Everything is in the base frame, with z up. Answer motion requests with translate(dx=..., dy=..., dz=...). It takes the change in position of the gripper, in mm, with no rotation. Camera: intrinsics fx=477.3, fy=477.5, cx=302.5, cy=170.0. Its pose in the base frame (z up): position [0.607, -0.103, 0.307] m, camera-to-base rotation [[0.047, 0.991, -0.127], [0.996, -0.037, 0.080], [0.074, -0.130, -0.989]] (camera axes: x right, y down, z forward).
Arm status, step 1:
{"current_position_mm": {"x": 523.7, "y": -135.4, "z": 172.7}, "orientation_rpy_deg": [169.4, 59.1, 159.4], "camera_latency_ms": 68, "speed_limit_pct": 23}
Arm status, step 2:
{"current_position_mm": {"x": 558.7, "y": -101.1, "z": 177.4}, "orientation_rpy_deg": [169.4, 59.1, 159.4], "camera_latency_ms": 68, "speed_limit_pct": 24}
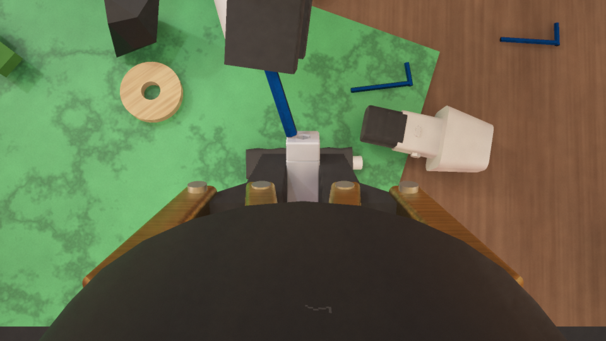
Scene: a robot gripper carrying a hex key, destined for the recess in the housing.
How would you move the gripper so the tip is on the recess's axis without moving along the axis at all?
translate(dx=-0.1, dy=3.1, dz=-0.1)
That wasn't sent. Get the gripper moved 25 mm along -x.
translate(dx=-25.0, dy=0.0, dz=0.0)
